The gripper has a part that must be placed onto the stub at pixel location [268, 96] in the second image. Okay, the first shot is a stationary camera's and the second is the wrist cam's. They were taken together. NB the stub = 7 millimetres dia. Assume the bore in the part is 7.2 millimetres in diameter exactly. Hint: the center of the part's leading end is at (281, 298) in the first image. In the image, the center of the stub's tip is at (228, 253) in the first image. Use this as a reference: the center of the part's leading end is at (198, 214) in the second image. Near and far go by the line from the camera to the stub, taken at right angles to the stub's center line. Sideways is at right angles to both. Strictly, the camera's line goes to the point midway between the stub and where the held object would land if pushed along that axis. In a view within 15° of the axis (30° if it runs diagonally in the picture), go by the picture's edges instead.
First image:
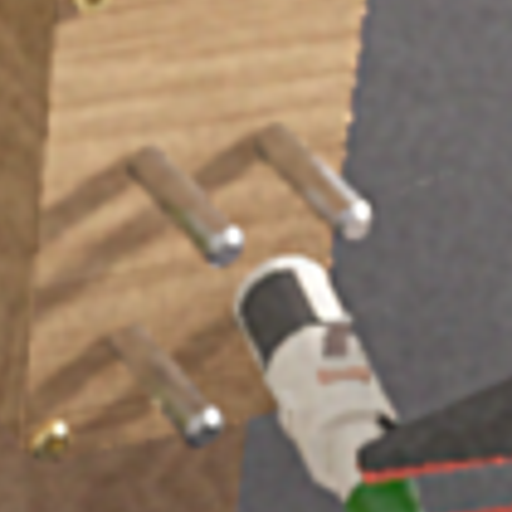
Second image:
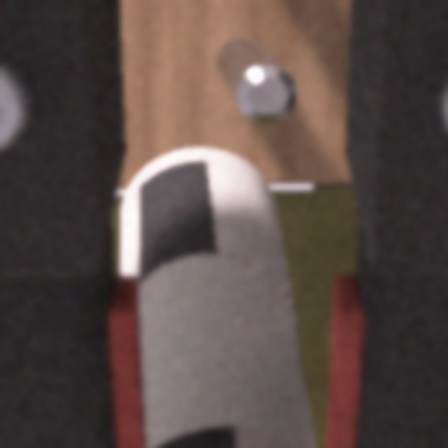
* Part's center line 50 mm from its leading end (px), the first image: (372, 484)
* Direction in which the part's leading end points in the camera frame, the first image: [-0.24, -0.53, 0.81]
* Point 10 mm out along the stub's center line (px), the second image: (280, 111)
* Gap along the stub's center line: 0.0277 m
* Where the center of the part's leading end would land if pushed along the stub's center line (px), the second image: (181, 154)
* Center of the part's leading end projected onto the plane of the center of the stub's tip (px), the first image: (196, 206)

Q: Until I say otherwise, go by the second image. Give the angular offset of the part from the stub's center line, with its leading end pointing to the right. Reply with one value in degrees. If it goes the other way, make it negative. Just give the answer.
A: +1.8

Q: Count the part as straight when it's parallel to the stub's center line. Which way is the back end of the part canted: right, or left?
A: It's canted left.

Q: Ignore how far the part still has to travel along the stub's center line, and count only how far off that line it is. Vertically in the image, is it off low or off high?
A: Low

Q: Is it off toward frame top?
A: No

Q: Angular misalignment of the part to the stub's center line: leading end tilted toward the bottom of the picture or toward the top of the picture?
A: Up

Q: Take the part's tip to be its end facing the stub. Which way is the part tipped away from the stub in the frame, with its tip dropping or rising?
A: rising
